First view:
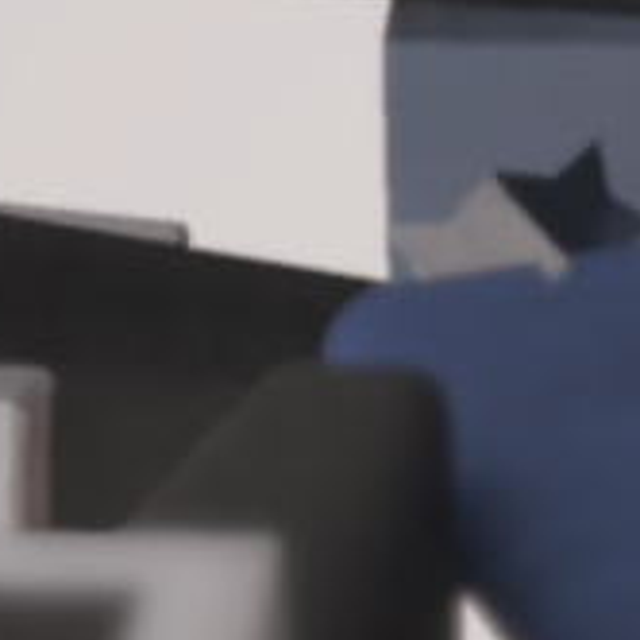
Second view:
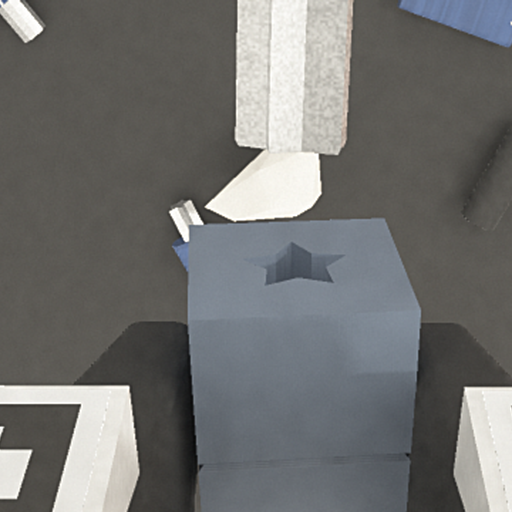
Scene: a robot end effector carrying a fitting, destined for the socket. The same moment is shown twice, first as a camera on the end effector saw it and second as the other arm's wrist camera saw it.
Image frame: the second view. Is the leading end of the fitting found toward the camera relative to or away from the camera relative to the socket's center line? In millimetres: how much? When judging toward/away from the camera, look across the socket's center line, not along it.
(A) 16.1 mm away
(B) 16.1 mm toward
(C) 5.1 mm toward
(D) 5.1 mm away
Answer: C
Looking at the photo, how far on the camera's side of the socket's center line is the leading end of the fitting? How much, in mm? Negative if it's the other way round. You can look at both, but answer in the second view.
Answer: +5.1
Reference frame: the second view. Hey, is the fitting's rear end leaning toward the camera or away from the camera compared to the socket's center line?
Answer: Away
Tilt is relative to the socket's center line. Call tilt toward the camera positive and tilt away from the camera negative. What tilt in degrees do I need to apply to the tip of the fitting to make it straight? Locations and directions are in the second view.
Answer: -12°
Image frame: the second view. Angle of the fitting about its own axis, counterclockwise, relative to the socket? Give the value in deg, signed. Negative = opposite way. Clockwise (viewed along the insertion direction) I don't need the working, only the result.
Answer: +6
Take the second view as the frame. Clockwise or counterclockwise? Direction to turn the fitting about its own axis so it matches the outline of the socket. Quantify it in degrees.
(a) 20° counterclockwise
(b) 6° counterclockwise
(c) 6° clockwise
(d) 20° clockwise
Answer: c
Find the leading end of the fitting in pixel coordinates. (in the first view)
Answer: x=468, y=266
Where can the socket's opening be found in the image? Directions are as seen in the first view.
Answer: x=569, y=225
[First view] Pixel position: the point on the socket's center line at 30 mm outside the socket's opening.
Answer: x=595, y=374
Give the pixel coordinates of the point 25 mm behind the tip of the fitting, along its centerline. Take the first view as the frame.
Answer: x=606, y=440
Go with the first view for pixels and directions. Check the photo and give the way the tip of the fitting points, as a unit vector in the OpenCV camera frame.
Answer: [-0.34, -0.38, 0.86]
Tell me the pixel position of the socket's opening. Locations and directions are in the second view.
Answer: x=295, y=264
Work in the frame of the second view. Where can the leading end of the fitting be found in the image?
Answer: x=294, y=148
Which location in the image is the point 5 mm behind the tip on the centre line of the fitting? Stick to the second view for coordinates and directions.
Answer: x=297, y=77
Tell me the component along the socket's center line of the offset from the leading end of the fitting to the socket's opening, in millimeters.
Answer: 11.6 mm
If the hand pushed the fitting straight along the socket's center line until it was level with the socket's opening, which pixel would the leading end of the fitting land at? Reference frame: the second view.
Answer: x=295, y=291
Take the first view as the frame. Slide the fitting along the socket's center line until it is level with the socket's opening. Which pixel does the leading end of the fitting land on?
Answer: x=468, y=216
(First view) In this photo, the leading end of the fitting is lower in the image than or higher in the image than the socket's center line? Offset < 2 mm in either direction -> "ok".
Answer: ok
